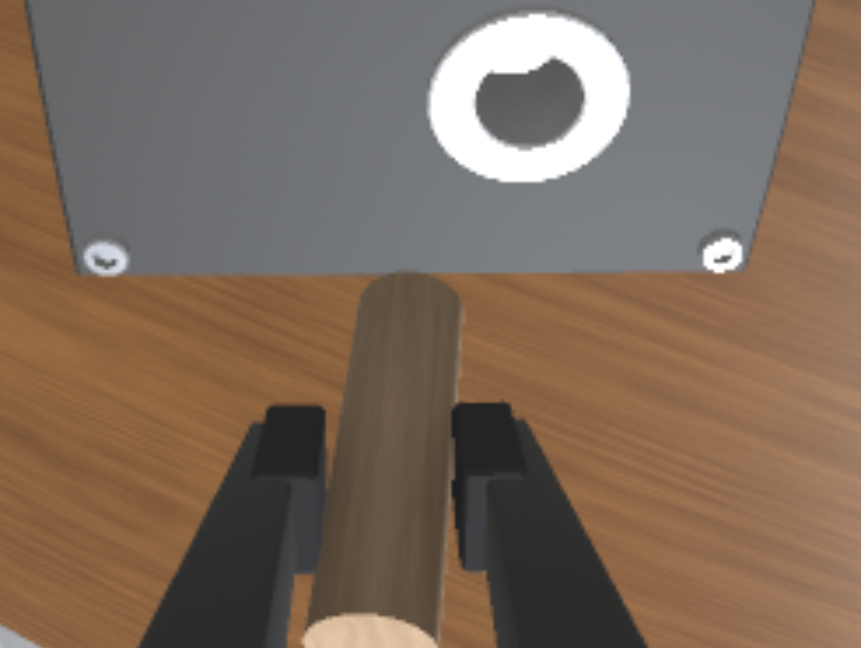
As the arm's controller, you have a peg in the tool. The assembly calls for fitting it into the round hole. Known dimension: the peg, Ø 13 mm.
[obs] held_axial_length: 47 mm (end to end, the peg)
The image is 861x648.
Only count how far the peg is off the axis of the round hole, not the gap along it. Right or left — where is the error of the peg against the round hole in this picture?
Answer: Left
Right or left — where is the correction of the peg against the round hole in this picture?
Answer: Right
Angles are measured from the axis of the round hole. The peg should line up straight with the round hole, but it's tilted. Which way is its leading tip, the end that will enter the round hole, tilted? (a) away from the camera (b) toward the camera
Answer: a
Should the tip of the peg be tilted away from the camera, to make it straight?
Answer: No
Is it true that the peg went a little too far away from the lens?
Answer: Yes
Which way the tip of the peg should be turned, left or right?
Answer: It should be turned to the left.
